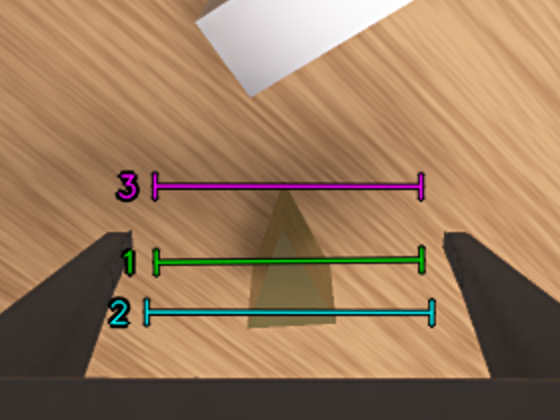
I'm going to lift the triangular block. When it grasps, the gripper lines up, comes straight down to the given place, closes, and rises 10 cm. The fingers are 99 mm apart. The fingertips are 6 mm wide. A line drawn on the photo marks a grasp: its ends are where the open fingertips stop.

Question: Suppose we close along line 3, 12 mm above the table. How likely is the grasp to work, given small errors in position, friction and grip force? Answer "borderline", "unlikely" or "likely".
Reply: unlikely
